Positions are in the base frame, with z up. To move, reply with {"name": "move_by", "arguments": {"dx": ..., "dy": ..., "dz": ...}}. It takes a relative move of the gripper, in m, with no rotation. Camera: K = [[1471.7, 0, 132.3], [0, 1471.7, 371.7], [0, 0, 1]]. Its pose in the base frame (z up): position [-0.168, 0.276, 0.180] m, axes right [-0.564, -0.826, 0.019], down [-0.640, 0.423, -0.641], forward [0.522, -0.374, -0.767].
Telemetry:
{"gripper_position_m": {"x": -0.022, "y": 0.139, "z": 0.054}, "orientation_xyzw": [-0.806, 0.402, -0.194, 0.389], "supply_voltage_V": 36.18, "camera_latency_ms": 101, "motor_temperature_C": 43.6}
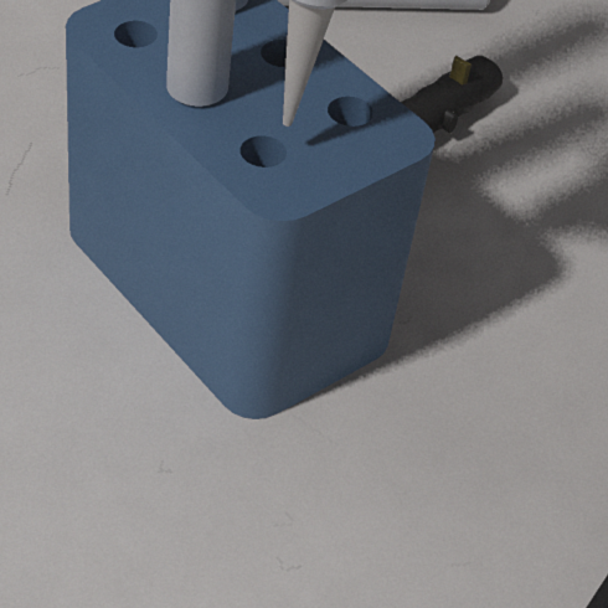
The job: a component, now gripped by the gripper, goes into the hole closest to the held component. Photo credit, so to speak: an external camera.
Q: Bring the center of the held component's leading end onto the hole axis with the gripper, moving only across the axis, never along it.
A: {"name": "move_by", "arguments": {"dx": 0.002, "dy": 0.003, "dz": 0.000}}
